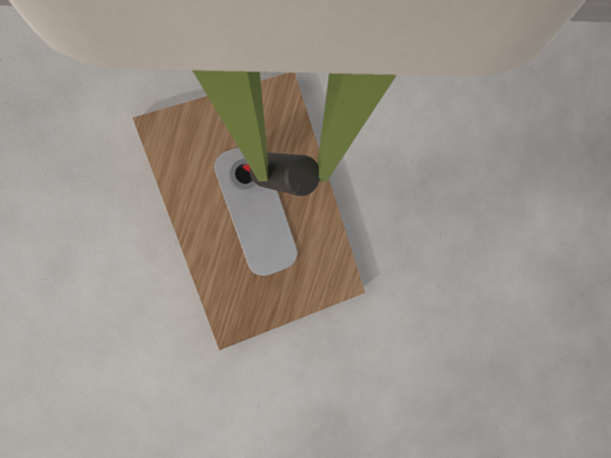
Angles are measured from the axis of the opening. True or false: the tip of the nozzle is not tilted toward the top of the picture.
False
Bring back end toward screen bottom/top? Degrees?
Toward screen top, 7°
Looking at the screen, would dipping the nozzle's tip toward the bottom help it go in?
Yes
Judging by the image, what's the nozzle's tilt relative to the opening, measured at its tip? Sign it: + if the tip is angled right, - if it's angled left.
-18°
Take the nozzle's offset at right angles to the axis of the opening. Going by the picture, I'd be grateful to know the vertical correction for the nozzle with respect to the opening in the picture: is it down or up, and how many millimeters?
Down, 3.4 mm
